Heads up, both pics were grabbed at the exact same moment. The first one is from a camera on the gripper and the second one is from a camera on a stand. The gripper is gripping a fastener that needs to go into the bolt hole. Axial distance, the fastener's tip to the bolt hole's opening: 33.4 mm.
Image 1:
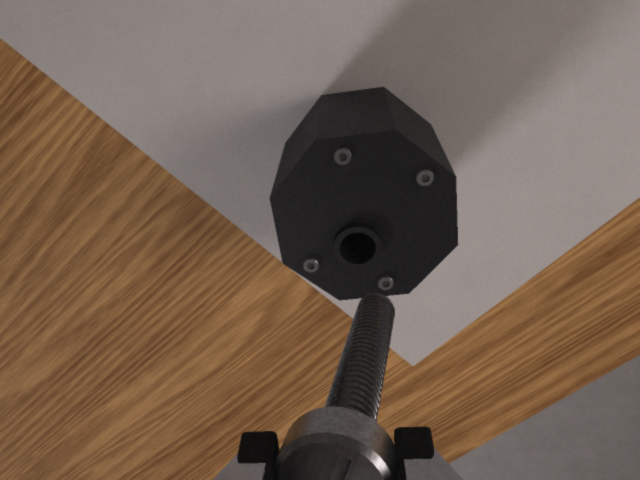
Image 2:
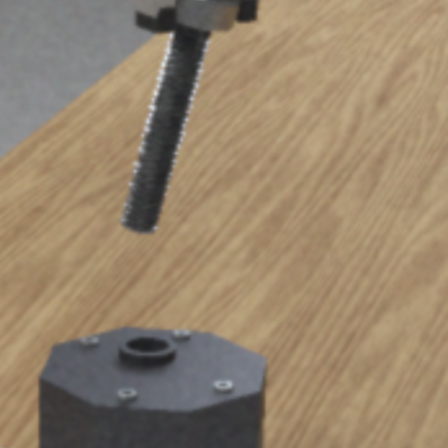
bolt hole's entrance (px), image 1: (357, 248)
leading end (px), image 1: (376, 309)
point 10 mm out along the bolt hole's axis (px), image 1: (358, 264)
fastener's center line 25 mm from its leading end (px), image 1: (364, 356)
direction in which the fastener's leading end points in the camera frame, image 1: [0.20, -0.30, 0.93]
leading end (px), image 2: (137, 226)
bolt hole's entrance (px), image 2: (147, 345)
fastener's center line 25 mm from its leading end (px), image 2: (162, 138)
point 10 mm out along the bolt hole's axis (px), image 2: (148, 309)
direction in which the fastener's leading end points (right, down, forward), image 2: [-0.29, 0.88, 0.39]
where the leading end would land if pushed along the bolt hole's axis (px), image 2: (135, 348)
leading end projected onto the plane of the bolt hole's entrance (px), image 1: (370, 247)

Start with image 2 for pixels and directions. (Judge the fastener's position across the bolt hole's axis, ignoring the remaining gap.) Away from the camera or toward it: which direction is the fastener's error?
Toward the camera.

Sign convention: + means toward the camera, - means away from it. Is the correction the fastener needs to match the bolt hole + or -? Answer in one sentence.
The correction is -.

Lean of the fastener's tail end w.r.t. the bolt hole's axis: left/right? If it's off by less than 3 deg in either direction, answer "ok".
right

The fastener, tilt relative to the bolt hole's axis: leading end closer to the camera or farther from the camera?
farther

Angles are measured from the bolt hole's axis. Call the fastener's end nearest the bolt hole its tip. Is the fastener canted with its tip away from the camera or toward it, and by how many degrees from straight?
Tip away from the camera, 4°

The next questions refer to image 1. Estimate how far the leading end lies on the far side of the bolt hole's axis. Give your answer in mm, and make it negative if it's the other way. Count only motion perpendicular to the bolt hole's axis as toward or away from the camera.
-0.1

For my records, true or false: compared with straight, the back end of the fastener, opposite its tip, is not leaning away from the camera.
True

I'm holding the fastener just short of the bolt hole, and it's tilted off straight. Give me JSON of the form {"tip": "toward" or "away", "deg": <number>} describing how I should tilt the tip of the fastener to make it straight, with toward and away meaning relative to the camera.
{"tip": "toward", "deg": 11}
